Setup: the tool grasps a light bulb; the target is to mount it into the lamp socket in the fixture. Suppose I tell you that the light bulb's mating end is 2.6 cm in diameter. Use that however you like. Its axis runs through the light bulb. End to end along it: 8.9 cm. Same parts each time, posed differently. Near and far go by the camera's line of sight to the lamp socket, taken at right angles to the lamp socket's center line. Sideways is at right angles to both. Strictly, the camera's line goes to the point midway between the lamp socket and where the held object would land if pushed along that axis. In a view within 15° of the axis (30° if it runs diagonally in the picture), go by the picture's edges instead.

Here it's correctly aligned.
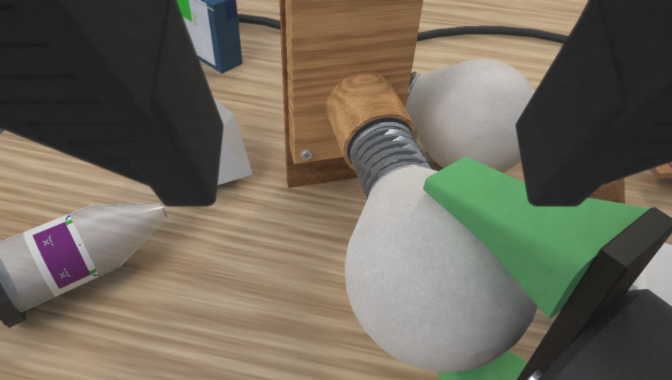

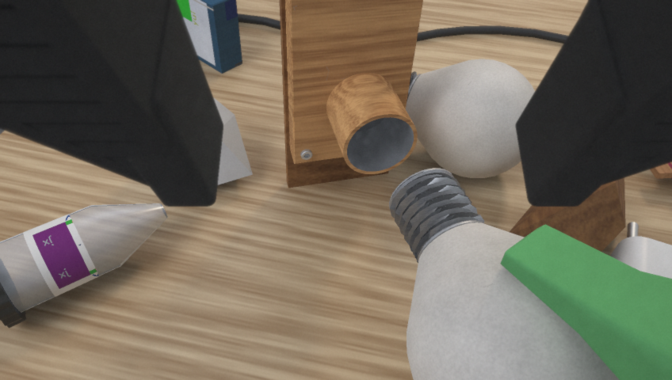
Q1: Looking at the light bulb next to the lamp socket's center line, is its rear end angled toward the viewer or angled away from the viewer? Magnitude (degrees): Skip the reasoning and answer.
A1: Away, 3.3°
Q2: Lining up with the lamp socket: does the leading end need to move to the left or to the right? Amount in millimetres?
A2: Left, 5.6 mm
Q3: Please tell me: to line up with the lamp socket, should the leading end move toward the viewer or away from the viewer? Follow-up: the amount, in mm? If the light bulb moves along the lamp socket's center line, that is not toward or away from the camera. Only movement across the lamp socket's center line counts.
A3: Toward, 2.6 mm
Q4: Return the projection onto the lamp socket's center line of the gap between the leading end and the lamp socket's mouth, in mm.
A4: 27.7 mm

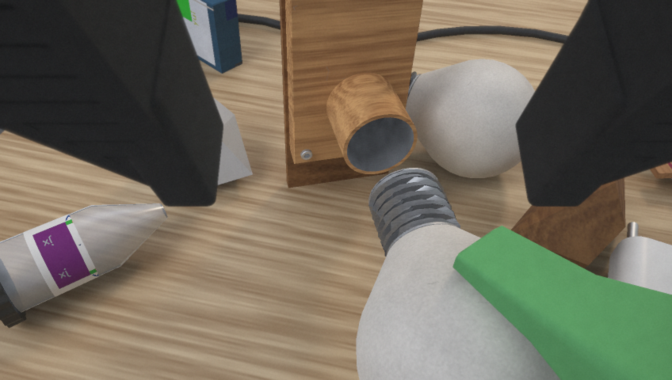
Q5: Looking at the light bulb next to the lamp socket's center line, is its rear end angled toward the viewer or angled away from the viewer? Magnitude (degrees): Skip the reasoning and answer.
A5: Toward, 1.5°
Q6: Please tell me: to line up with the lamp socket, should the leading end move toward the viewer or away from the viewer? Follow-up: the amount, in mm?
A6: Away, 2.7 mm
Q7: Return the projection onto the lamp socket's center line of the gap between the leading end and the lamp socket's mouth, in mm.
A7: 28.7 mm

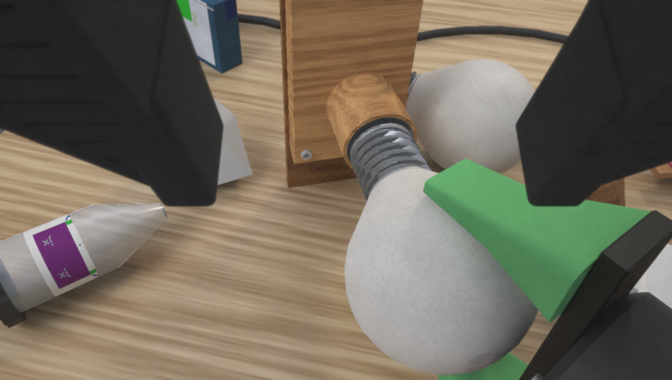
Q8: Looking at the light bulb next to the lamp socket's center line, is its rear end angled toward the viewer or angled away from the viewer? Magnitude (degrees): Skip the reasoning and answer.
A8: 0.0°
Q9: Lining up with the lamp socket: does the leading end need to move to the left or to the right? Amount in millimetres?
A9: Right, 0.3 mm
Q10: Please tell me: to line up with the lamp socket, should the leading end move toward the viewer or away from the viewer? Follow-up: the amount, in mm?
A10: Away, 0.1 mm
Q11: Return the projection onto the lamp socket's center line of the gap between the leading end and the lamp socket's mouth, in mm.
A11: 1.5 mm

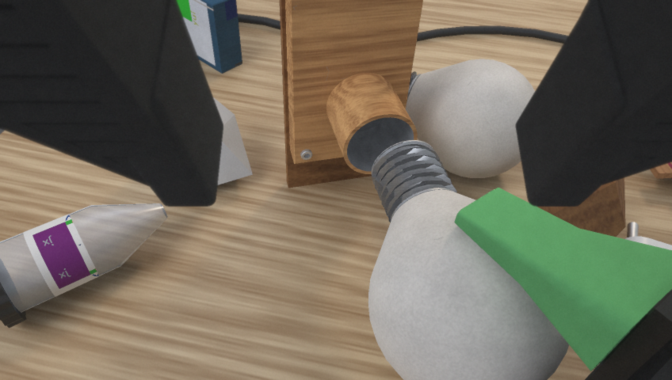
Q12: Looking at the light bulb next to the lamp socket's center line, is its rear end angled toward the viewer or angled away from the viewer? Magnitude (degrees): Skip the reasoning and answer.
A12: Away, 1.3°
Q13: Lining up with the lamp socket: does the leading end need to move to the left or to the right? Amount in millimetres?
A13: Left, 4.5 mm
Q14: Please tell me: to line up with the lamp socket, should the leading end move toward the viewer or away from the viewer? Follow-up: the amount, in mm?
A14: Toward, 2.5 mm
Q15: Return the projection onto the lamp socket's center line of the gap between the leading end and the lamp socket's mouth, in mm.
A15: 11.6 mm

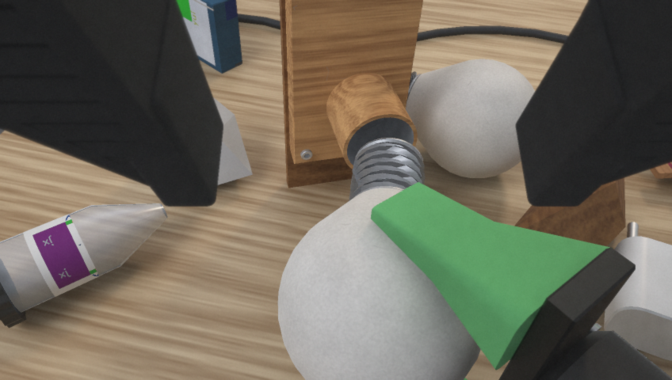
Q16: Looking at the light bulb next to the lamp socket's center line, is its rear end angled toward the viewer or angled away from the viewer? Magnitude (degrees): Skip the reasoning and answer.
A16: Toward, 8.3°
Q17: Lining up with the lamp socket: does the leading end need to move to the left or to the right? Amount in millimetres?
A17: 0.0 mm
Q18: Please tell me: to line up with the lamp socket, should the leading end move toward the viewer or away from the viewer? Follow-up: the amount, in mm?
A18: Away, 2.8 mm
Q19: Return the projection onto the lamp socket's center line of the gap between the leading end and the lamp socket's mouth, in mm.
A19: 12.8 mm

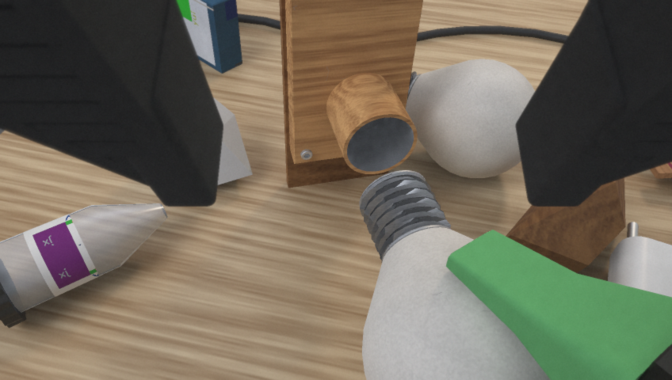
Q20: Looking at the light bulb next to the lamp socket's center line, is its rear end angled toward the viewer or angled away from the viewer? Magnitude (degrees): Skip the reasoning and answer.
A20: Away, 4.0°
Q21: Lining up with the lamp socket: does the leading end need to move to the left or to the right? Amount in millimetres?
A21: Right, 3.6 mm
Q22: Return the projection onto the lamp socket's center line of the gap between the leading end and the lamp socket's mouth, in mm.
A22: 25.0 mm

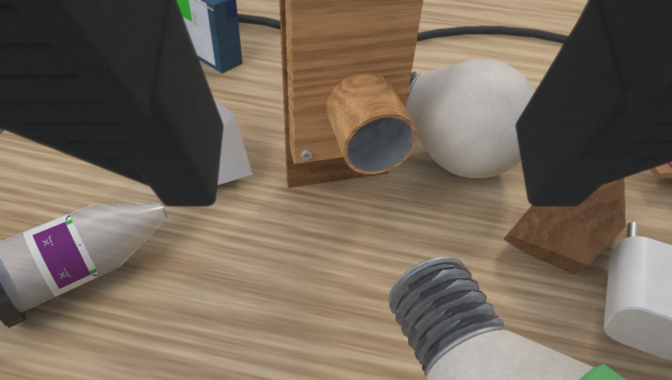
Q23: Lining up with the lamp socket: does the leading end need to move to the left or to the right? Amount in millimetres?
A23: Right, 5.5 mm
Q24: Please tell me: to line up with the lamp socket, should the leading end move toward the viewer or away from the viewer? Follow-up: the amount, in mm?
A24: Away, 4.0 mm
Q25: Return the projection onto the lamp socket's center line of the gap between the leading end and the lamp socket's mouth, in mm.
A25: 64.8 mm
